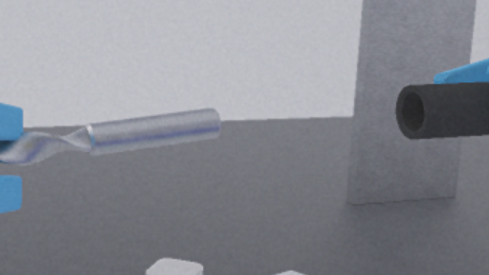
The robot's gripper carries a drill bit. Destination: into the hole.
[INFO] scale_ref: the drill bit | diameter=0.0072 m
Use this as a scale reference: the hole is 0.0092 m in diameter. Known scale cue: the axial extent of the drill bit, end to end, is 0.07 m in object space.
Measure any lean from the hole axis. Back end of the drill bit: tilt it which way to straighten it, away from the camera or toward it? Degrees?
Away from the camera, 5°
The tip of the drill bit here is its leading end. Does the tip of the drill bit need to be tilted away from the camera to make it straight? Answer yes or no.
no
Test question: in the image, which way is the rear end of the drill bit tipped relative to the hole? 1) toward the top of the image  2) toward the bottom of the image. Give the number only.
2
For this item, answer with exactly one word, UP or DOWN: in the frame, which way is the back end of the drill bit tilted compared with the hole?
DOWN
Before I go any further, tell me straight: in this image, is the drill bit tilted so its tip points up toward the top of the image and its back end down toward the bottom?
Yes
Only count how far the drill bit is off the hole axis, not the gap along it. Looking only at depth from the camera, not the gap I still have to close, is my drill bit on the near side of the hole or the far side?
It's on the far side.
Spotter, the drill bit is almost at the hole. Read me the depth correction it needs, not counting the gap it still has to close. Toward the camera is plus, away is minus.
+3 mm
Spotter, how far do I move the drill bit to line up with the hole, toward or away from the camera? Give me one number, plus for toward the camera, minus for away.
+3 mm
